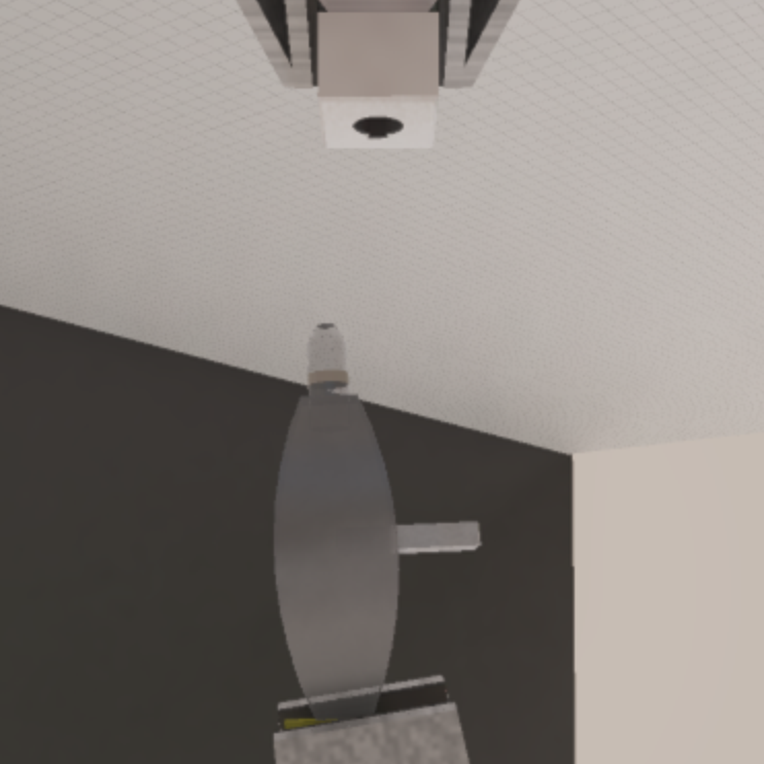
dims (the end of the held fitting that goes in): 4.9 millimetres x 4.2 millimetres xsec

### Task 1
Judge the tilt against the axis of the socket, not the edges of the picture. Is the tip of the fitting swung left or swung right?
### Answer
It's swung left.
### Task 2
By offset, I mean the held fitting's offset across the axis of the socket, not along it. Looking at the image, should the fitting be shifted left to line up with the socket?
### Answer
No
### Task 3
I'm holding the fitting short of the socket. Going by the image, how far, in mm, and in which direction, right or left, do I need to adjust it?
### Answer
5 mm, right
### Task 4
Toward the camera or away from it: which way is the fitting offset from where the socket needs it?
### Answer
Away
